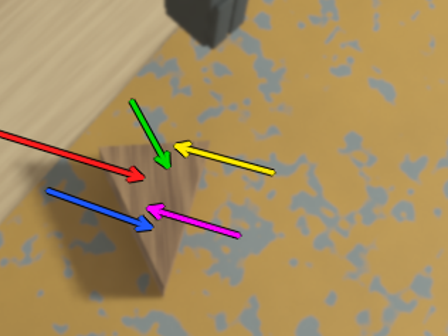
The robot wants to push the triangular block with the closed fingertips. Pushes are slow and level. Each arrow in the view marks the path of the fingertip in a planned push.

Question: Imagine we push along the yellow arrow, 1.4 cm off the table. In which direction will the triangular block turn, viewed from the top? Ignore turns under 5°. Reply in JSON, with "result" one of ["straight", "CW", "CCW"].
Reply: {"result": "CCW"}

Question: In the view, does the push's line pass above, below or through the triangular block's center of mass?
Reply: Above it

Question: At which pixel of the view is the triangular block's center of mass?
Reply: (157, 198)

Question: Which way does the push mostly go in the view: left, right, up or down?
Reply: left

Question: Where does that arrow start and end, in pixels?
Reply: From (272, 172) to (176, 146)
